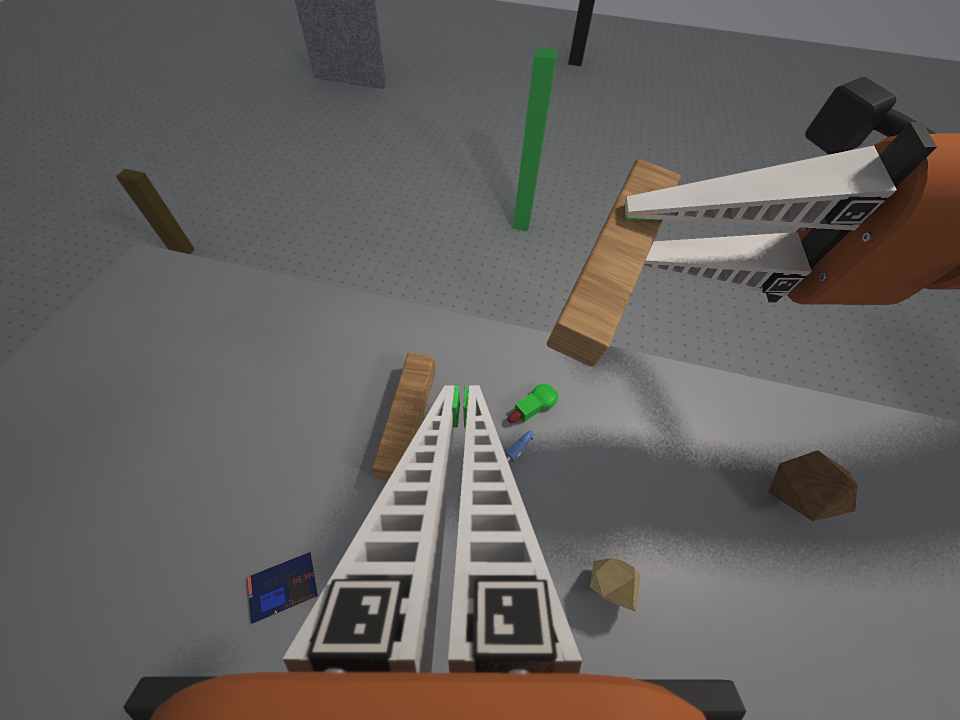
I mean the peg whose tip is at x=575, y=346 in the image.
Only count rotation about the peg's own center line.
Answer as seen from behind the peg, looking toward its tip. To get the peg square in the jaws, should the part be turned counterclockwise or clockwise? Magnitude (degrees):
7 deg clockwise

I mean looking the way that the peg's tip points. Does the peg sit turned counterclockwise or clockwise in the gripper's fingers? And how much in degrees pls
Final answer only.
7 deg counterclockwise
